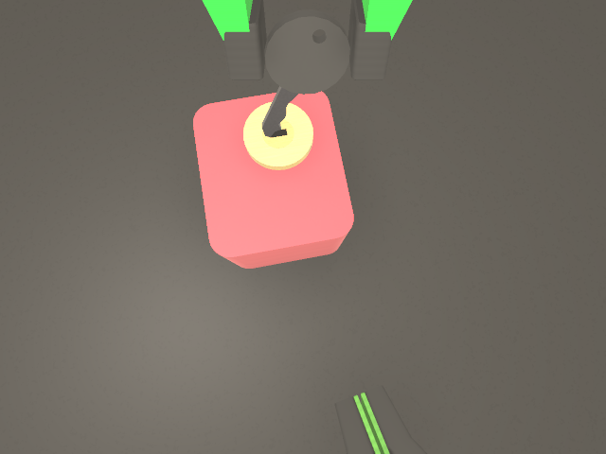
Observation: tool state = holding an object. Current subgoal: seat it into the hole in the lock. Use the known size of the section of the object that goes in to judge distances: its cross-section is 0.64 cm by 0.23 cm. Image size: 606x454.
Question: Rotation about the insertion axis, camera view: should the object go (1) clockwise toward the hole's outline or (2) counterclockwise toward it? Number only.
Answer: 2
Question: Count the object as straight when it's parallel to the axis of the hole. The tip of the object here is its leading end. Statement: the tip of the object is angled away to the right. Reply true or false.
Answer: false
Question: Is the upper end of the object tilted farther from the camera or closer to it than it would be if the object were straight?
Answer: farther
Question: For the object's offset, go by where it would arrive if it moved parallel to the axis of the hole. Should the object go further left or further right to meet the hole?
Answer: right
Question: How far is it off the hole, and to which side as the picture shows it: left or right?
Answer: 3.9 mm to the left
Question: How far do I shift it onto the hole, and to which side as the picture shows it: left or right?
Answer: 3.9 mm to the right
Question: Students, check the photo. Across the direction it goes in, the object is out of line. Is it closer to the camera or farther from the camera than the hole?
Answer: Closer
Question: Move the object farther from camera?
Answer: Yes
